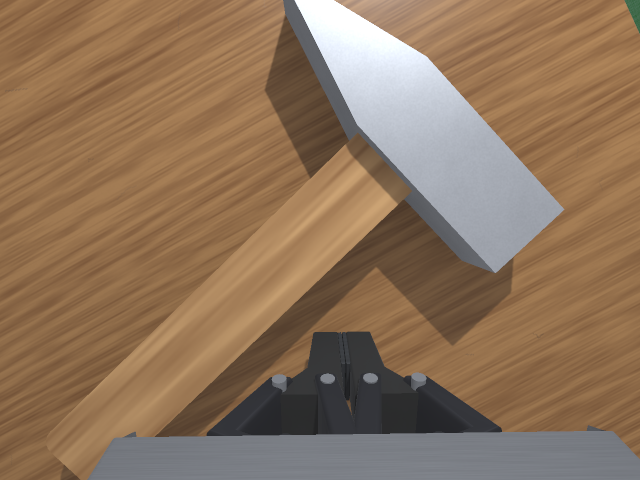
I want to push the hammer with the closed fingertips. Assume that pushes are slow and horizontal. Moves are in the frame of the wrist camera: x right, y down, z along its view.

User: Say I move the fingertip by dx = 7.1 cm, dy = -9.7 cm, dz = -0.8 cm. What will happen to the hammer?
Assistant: It slides, and turns counterclockwise by about 60° (seen from above).

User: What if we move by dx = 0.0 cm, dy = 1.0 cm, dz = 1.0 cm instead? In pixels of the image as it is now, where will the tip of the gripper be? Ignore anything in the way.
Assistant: (340, 364)

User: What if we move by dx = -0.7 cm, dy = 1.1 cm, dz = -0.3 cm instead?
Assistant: (323, 380)

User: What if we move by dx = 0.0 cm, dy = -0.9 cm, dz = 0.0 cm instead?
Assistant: (341, 326)
